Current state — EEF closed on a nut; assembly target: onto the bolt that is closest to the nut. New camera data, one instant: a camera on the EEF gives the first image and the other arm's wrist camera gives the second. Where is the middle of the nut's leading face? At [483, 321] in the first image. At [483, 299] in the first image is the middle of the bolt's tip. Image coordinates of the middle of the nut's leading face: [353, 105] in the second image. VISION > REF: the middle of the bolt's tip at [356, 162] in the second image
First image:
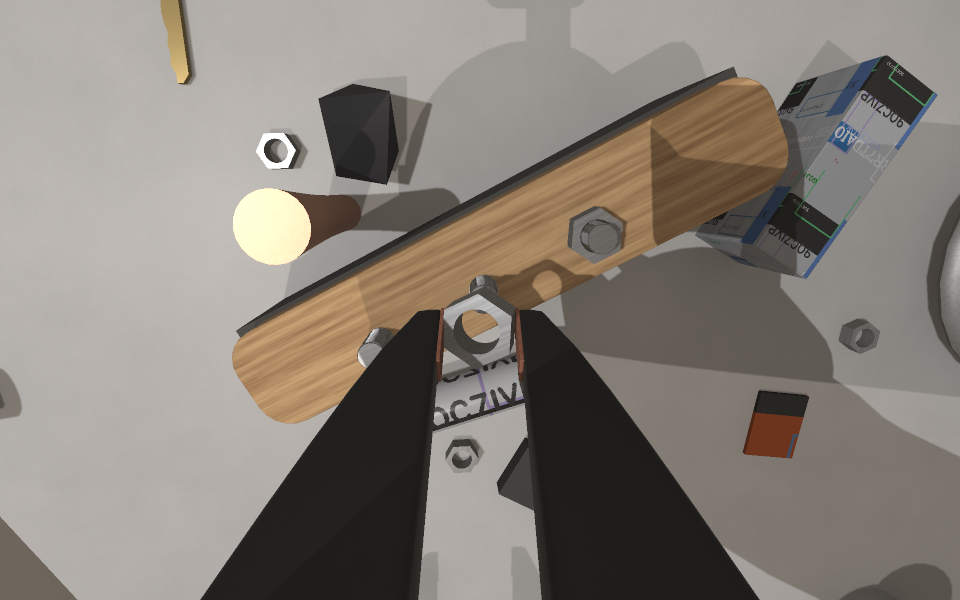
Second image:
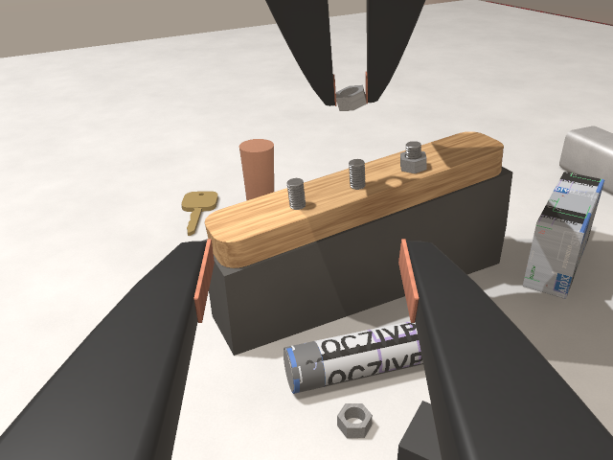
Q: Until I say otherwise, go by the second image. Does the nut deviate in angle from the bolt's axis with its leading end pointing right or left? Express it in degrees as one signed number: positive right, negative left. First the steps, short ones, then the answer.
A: Leading end at [353, 105]
10 mm back along its center line: [347, 84]
If it were straight, that would be at [351, 84]
The difference has a component of 4.4 px left
At about 2.21 px/mm, that's 4.4 / 2.21 = 2.0 mm
Its rear end leans asin(2.0 / 10) = 12° that way, so its leading end points right
Answer: 12

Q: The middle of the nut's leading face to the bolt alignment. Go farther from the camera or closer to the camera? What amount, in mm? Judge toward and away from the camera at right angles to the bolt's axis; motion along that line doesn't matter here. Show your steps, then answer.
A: The second image: leading end at [353, 105], bolt at [356, 162]
The first image: leading end at [483, 321], bolt at [483, 299]
Let g be the gap along the axis, d the offset away from the second image's camera, and s the offset to the right in the second image
s ≈ -0.4 mm
In the second image it looks 26.4 mm out along the axis: 0.9 g + 0.45 d = 26.4
In the first image it looks 4.4 mm out along the axis: 0.25 g - 0.97 d + 0.06 s = 4.4
Solving: g = 28.0 mm, d = 2.7 mm
Answer: 2.7 mm closer

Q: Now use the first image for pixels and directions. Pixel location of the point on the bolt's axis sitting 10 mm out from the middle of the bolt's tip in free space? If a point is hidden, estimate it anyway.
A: [484, 310]

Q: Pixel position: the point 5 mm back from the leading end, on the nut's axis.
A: [478, 329]

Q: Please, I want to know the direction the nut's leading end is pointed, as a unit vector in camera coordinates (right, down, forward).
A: [0.20, -0.24, 0.95]

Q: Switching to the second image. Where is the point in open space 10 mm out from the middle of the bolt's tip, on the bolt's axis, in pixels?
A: [355, 143]

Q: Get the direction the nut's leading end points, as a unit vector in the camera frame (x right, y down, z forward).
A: [0.29, 0.81, 0.52]

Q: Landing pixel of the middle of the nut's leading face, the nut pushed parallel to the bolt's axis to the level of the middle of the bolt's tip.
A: [355, 159]

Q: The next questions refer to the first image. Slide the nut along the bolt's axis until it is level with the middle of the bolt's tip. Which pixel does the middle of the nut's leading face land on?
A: [482, 289]

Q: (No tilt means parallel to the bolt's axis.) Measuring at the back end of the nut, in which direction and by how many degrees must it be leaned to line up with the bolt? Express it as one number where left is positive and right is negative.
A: -11°

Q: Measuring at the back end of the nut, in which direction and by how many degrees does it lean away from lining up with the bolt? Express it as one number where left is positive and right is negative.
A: +11°
